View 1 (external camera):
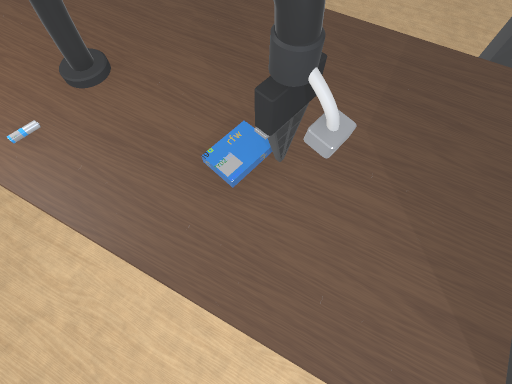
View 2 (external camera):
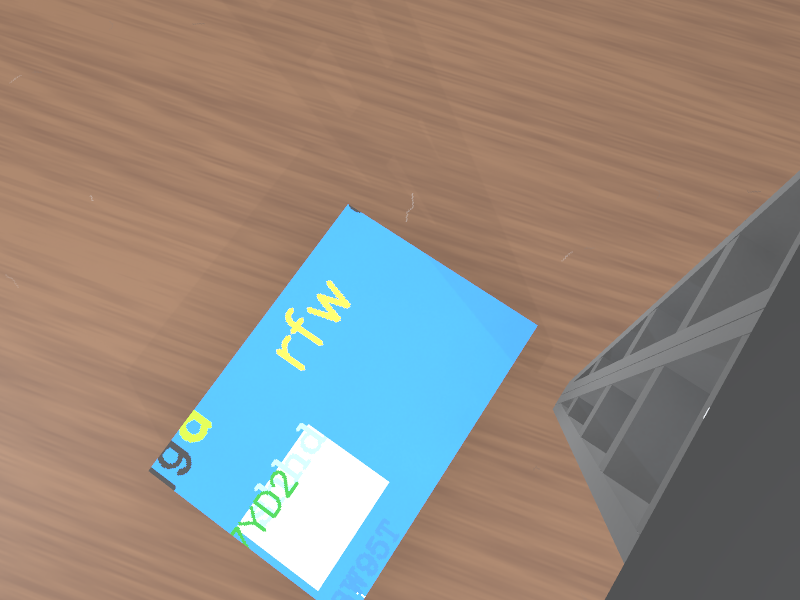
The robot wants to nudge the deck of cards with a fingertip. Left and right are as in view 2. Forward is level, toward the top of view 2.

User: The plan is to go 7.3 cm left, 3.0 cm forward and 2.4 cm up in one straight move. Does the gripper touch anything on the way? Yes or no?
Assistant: Yes
